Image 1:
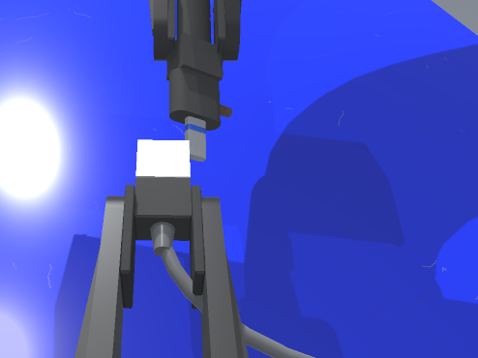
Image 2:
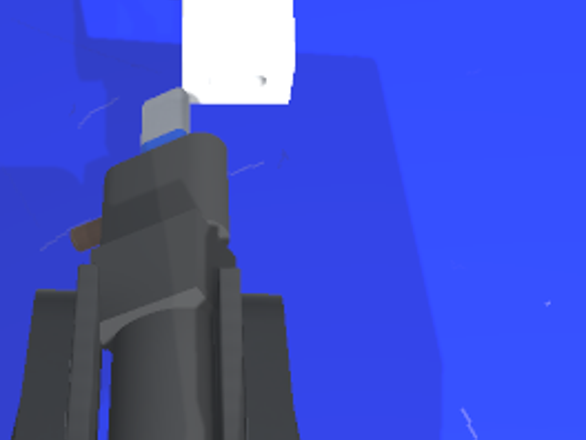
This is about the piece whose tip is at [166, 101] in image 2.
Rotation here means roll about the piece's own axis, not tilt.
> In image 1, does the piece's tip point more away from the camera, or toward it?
toward
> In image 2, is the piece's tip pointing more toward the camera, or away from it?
away
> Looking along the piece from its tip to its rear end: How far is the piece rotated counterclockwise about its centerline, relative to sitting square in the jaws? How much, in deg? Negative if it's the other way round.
-31
